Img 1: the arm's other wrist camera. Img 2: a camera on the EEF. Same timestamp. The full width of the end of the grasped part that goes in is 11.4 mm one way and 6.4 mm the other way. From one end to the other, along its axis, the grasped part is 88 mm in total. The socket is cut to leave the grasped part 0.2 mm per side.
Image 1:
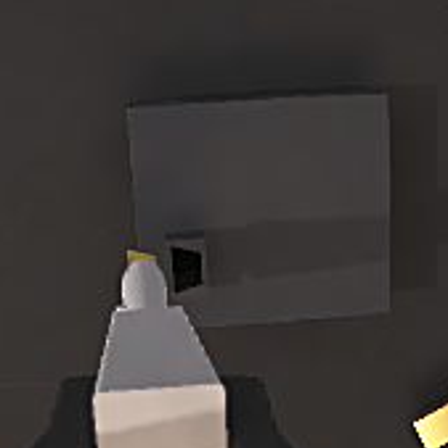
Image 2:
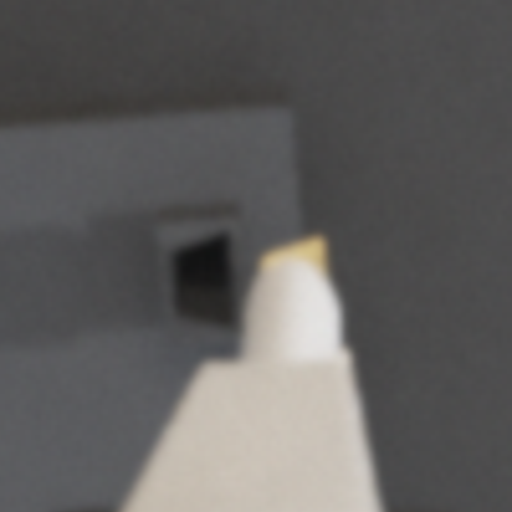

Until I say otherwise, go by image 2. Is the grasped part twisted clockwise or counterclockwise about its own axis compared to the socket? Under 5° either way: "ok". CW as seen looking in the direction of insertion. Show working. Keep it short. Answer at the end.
Across its tip, its midline runs from (269, 288) to (323, 286)
Matched to the socket, that would run from (269, 289) to (323, 286)
So it's rolled about 1° clockwise
Answer: ok

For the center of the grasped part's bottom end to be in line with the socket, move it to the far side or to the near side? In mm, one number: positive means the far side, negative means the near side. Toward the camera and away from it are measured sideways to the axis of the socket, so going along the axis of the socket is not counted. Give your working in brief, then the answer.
Image 2: tip at (296, 287), socket at (202, 282)
Image 1: tip at (142, 271), socket at (187, 269)
Let g be the gap along the axis, d the offset away from image 2's camera, and s the offset to the right in image 2
s ≈ 10.6 mm
In image 2 it looks -0.7 mm out along the axis: 0.27 g + 0.96 d - 0.1 s = -0.7
In image 1 it looks -0.6 mm out along the axis: 0.27 g - 0.95 d - 0.13 s = -0.6
Solving: g = 2.1 mm, d = -0.2 mm
Answer: 0.2

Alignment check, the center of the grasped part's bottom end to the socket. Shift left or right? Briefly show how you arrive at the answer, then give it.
Tip at (296, 287), socket at (202, 282)
Gap along the axis ≈ 2.2 mm
Pushed straight in, it lands at (296, 282)
Its miss has a component of 93.2 px right
Scale that way ≈ 8.82 px/mm
Offset = 93.2 / 8.82 = 10.6 mm
Answer: Left

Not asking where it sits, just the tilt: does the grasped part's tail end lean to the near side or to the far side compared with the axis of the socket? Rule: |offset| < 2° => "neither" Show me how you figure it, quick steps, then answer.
Tip at (296, 287)
50 mm back along its center line: (278, 450)
If it were straight, that would be at (311, 451)
The difference has a component of 0.4 px to the near side
At about 11.38 px/mm, that's 0.4 / 11.38 = 0.0 mm
Its tail end leans asin(0.0 / 50) = 0° that way
Answer: neither
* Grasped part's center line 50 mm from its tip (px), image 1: (150, 350)
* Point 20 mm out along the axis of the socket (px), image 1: (190, 294)
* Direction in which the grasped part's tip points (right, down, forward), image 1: [-0.05, -0.25, 0.97]
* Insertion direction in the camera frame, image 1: [0.00, -0.25, 0.97]
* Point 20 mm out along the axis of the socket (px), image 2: (196, 335)
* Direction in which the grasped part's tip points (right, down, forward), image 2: [0.05, -0.25, 0.97]
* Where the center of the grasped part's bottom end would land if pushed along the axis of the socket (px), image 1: (142, 269)

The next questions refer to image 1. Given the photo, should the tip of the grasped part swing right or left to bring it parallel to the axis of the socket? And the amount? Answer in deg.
Right, 3°

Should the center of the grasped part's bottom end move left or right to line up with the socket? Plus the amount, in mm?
Right, 10.6 mm
